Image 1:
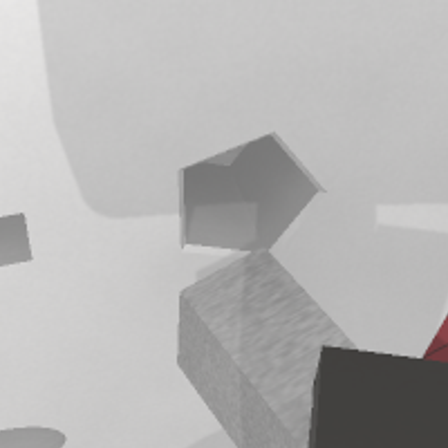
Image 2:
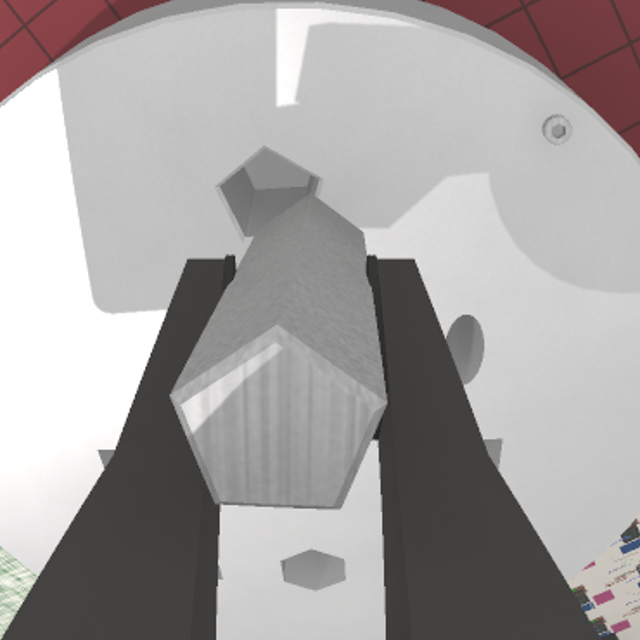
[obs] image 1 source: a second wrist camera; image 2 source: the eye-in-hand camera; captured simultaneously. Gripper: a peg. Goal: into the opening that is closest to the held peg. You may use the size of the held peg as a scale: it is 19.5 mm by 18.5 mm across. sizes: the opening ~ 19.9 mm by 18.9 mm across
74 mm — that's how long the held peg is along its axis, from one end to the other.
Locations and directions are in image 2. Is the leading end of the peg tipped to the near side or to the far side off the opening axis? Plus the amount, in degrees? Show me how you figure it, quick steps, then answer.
If it were straight, the peg would be seen about 28° from end-on
It's seen about 13° from end-on
Its tail end leans 28 - 13 = 15° to the near side, so its leading end points to the far side
Answer: Far side, 15°
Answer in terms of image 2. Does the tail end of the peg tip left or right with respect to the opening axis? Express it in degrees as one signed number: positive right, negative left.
-3
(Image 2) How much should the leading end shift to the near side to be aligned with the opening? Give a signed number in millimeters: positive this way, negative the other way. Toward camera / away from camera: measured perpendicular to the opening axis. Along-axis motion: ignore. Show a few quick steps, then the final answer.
Image 2: leading end at (310, 246), opening at (270, 199)
Image 1: leading end at (232, 307), opening at (246, 202)
Let g be the gap along the axis, d the offset away from image 2's camera, and s the offset to the right in image 2
s ≈ 8.6 mm
In image 2 it looks 7.5 mm out along the axis: 0.42 g + 0.91 d - 0.07 s = 7.5
In image 1 it looks 11.9 mm out along the axis: 0.6 g - 0.4 d + 0.7 s = 11.9
Solving: g = 12.0 mm, d = 3.3 mm
Answer: 3.3
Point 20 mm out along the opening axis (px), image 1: (285, 293)
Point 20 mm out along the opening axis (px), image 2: (262, 246)
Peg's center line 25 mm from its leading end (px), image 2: (303, 283)
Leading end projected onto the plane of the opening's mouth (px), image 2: (311, 218)
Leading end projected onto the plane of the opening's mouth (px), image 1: (212, 253)
